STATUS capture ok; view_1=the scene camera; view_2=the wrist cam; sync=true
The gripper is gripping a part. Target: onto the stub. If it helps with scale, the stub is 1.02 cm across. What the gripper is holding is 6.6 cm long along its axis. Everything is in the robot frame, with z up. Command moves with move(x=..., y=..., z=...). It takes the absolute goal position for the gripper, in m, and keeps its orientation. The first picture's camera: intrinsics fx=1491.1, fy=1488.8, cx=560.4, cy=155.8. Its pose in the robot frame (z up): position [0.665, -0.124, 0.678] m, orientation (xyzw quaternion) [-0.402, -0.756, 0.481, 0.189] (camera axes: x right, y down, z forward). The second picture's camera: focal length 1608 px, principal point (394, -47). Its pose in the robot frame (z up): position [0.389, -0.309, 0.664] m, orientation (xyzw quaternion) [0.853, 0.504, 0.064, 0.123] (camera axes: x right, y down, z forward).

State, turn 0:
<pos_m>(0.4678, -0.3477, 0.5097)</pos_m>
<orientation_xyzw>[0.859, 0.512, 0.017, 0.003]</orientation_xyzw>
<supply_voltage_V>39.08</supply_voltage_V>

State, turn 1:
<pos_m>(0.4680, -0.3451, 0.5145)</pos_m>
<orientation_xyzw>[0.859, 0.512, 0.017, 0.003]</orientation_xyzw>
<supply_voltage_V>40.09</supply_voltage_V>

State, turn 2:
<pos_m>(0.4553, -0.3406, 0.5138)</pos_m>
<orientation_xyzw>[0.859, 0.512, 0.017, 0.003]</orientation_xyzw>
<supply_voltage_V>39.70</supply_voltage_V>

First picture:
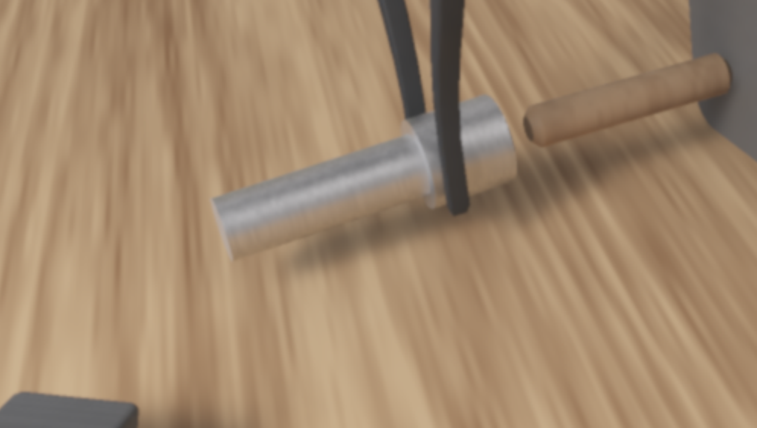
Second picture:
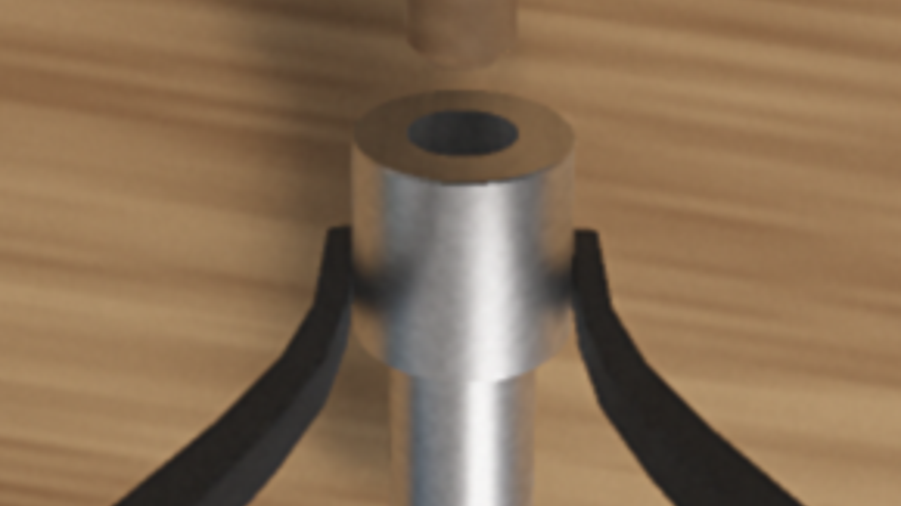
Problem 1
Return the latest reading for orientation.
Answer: [0.859, 0.512, 0.017, 0.003]

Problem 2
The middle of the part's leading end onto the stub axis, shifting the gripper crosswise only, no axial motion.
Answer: move(x=0.4552, y=-0.3407, z=0.5138)

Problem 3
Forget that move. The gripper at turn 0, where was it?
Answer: (0.4678, -0.3477, 0.5097)

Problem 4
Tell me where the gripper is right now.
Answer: (0.4553, -0.3406, 0.5138)
